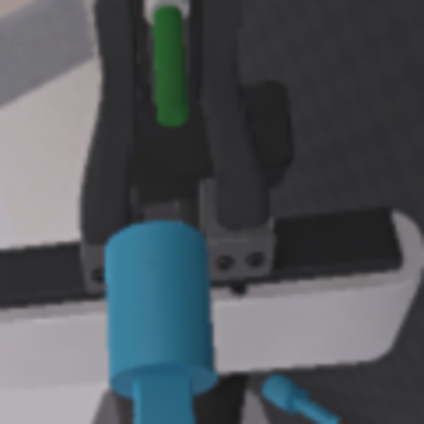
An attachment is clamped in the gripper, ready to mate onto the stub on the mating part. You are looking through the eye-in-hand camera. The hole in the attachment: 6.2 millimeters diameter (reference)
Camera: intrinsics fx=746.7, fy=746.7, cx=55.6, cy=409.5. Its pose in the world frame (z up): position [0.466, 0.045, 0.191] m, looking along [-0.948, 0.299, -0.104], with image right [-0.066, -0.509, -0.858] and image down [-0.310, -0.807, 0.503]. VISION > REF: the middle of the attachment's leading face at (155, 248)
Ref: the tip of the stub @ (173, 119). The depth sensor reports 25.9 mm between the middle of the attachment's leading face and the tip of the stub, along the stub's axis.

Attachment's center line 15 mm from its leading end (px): (159, 329)
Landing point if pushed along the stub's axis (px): (149, 120)
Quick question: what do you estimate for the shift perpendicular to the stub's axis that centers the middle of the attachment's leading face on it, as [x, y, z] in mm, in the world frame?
[0.0, -2.2, -3.7]
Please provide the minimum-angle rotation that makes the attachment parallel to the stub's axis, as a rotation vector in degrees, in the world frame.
[0, 0, 0]
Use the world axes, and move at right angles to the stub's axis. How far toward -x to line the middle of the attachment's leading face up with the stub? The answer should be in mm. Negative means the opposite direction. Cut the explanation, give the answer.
0
